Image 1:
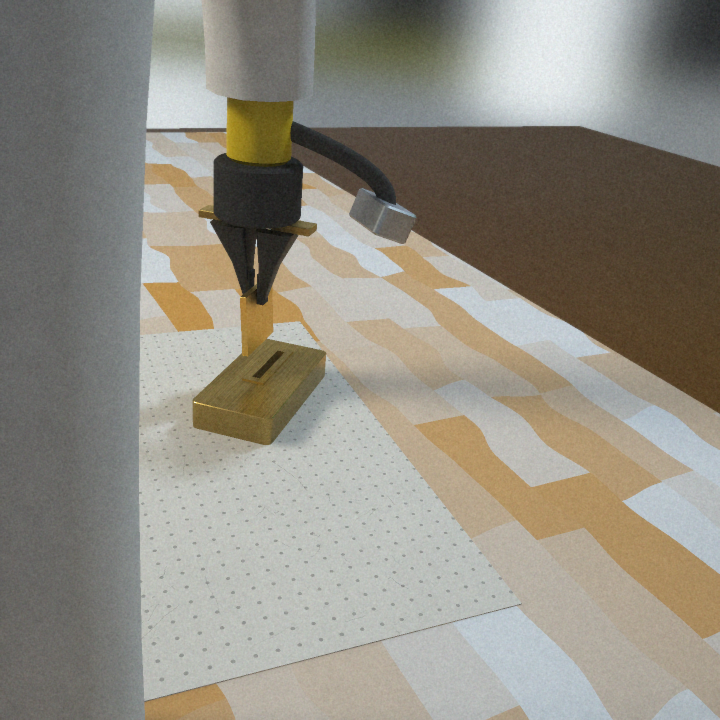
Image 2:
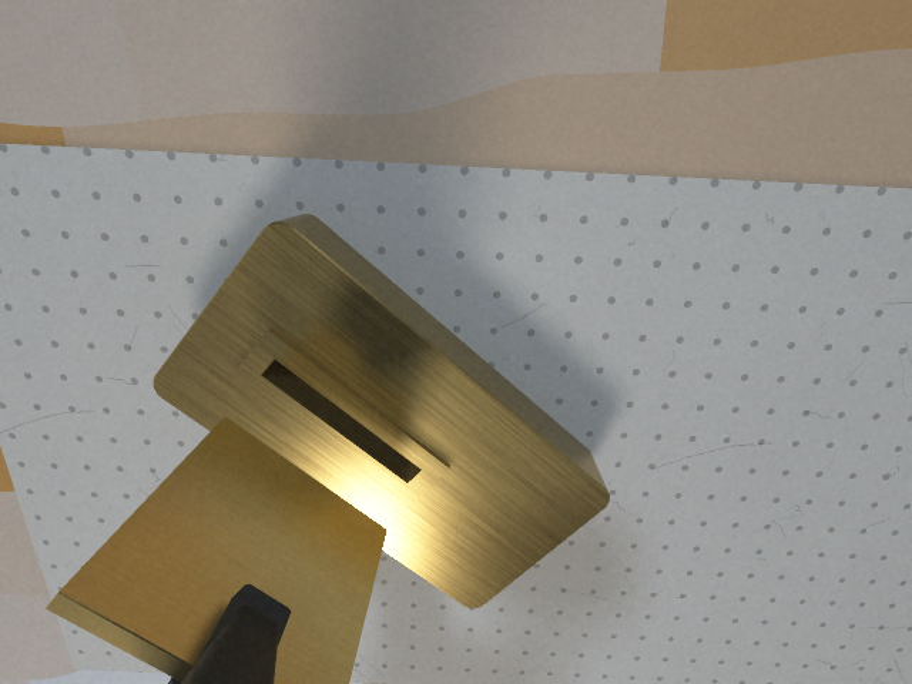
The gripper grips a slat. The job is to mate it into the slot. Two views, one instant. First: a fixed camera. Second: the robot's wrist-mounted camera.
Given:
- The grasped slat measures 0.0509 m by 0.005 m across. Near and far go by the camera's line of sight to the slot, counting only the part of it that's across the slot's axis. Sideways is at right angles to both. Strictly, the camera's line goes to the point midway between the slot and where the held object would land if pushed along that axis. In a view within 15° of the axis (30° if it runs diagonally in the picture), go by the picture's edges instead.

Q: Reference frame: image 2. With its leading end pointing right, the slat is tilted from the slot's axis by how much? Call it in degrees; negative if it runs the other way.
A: 1
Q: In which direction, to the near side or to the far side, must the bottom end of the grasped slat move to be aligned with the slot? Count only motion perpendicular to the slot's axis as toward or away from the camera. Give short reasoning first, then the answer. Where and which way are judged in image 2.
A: Image 2: leading end at (304, 480), slot at (344, 424)
Image 1: leading end at (258, 343), slot at (269, 363)
Let g be the gap along the axis, d the offset away from image 2's camera, and s the offset to the right in image 2
s ≈ -2.9 mm
In image 2 it looks 16.8 mm out along the axis: 0.54 g + 0.84 d + 0.02 s = 16.8
In image 1 it looks 16.3 mm out along the axis: 0.89 g + 0.06 d - 0.45 s = 16.3
Solving: g = 16.2 mm, d = 9.7 mm
So: Near side
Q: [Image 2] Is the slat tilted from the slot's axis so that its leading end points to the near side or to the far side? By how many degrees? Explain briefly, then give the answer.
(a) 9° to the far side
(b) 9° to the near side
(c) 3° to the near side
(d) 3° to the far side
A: Leading end at (304, 480)
30 mm back along its center line: (252, 579)
If it were straight, that would be at (256, 574)
The difference has a component of 6.5 px to the far side
At about 3.79 px/mm, that's 6.5 / 3.79 = 1.7 mm
Its tail end leans asin(1.7 / 30) = 3° that way, so its leading end points to the near side
So: c
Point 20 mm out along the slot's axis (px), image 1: (269, 341)
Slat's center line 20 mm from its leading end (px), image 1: (257, 320)
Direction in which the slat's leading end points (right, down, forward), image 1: [-0.03, 0.90, 0.43]
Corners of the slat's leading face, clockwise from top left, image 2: (225, 415), (387, 529), (375, 539), (215, 428)
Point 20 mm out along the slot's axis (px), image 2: (325, 465)
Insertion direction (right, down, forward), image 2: [0.01, -0.34, 0.94]
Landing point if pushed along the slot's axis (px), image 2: (322, 446)
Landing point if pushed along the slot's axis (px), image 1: (257, 361)
